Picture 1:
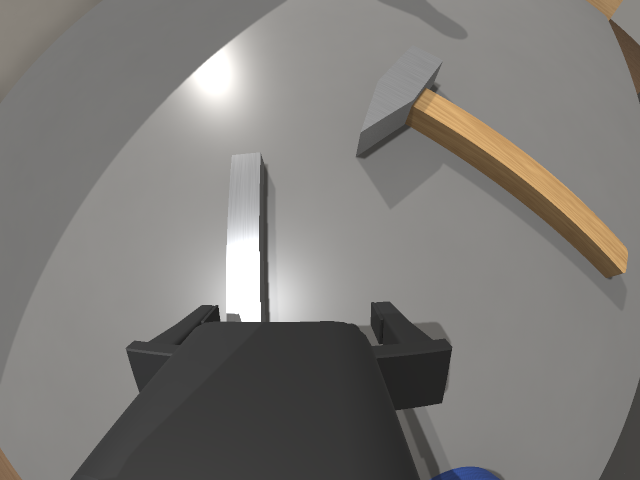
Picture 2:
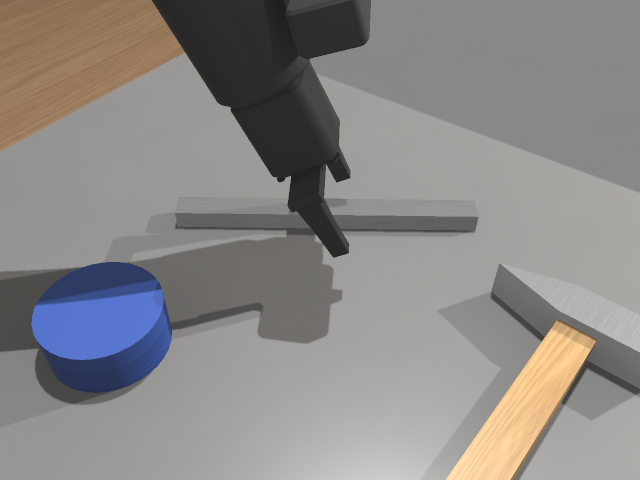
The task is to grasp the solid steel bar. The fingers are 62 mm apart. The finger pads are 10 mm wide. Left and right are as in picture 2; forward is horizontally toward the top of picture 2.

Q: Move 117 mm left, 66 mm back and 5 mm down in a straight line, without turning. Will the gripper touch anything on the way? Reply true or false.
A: true
